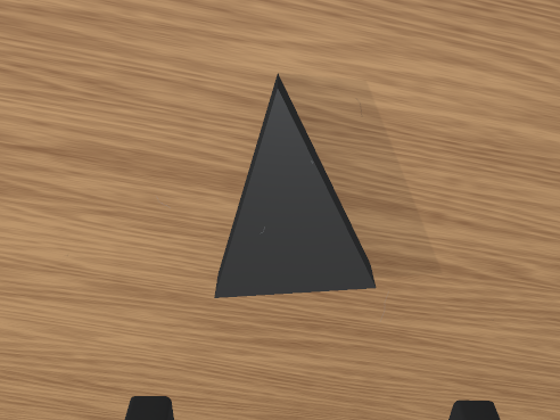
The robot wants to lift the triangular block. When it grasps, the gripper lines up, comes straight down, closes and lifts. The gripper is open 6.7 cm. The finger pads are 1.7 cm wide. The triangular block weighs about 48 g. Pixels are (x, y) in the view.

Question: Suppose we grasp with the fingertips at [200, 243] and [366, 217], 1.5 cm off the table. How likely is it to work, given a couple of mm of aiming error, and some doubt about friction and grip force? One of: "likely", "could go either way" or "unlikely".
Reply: could go either way
